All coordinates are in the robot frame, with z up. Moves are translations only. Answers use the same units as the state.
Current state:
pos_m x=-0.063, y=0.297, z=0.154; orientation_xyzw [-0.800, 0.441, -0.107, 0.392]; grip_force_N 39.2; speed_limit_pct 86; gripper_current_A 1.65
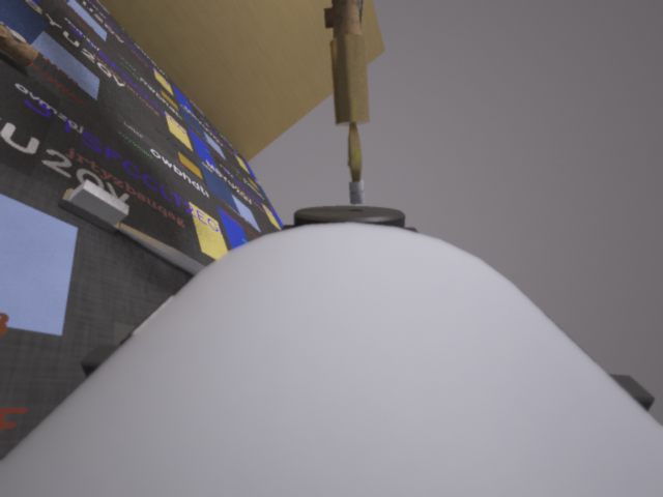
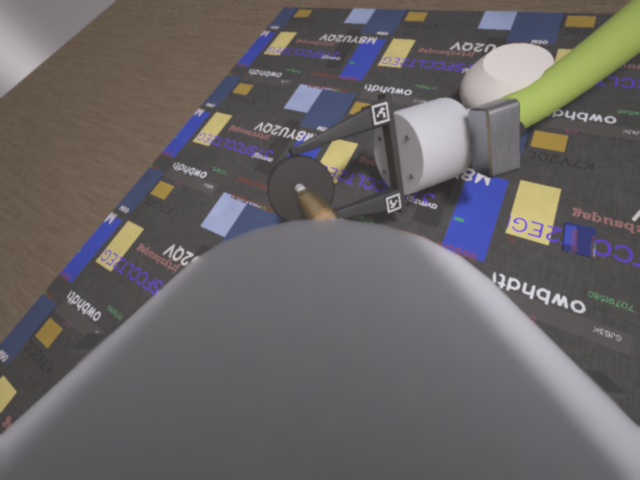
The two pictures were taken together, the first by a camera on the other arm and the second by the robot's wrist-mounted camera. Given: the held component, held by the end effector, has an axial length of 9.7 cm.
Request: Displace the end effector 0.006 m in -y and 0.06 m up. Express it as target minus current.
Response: x=0.000, y=-0.006, z=0.060
